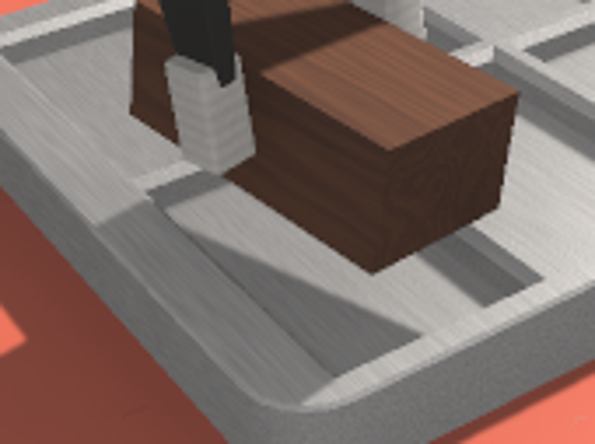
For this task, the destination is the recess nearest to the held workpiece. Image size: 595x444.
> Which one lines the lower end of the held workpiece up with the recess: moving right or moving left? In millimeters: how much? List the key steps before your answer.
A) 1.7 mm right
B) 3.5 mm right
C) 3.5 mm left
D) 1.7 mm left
Leading end at [308, 160], recess at [323, 227]
Gap along the axis ≈ 13.8 mm
Pushed straight in, it lands at [313, 229]
Its miss has a component of 10.1 px left
Scale that way ≈ 5.87 px/mm
Offset = 10.1 / 5.87 = 1.7 mm
Final answer: A
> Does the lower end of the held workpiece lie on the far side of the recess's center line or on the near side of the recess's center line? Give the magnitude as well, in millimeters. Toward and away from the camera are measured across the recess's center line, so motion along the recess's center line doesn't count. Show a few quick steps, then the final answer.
Leading end at [308, 160], recess at [323, 227]
Gap along the axis ≈ 13.8 mm
Pushed straight in, it lands at [313, 229]
Its miss has a component of 1.9 px to the near side
Scale that way ≈ 3.32 px/mm
Offset = 1.9 / 3.32 = 0.6 mm
Final answer: near side, 0.6 mm
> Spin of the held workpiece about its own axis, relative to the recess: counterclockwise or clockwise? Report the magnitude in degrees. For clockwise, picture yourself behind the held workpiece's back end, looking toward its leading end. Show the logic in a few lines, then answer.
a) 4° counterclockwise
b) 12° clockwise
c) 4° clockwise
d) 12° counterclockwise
Across its leading end, its midline runs from [196, 90] to [437, 241]
Matched to the recess, that would run from [223, 82] to [409, 253]
So it's rolled about 12° counterclockwise
Final answer: d
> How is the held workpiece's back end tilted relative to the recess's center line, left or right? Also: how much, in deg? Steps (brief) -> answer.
Leading end at [308, 160]
20 mm back along its center line: [320, 54]
If it were straight, that would be at [301, 54]
The difference has a component of 19.0 px right
At about 6.28 px/mm, that's 19.0 / 6.28 = 3.0 mm
Its back end leans asin(3.0 / 20) = 9° that way, so its leading end points left
Final answer: right, 9°
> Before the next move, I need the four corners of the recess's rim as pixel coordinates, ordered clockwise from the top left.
[142, 182], [312, 118], [528, 277], [337, 366]
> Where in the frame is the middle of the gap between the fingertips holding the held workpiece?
[310, 103]
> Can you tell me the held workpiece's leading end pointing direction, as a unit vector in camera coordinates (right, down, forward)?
[-0.10, 0.87, 0.48]
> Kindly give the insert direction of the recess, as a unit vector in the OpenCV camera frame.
[0.06, 0.88, 0.48]
